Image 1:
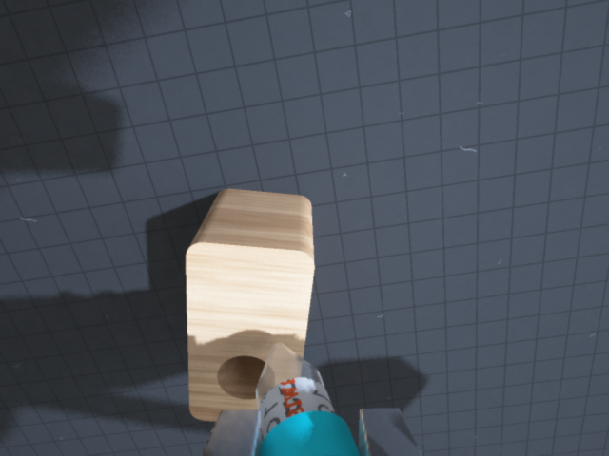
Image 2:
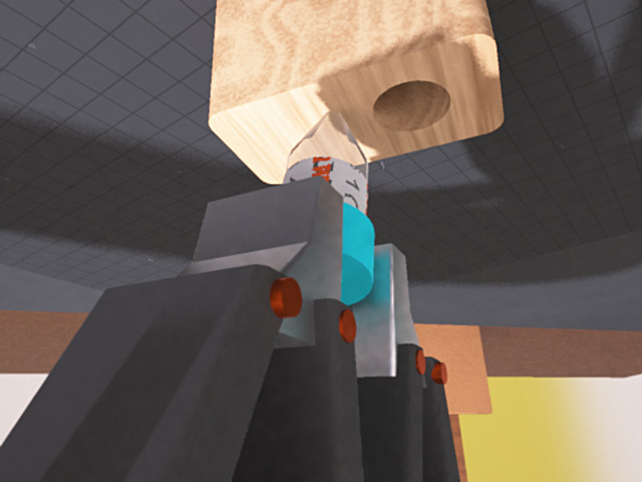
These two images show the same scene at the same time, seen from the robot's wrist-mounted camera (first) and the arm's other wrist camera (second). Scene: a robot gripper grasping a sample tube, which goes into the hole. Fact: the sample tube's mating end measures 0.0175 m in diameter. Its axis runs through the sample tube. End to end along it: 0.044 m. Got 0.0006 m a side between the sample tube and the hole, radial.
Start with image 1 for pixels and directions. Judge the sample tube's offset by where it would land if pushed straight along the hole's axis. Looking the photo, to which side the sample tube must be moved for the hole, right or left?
Left

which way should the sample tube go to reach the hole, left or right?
left

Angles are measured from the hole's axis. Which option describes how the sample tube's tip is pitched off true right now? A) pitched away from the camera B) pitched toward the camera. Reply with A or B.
A

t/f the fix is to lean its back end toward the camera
false

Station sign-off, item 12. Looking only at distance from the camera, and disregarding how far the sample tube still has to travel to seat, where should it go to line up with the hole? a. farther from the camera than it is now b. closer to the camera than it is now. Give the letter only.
a

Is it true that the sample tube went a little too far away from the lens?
No

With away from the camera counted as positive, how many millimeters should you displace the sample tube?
17.1 mm

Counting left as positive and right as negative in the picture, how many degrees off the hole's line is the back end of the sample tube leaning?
-13°

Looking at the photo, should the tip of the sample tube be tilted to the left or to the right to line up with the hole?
To the right.
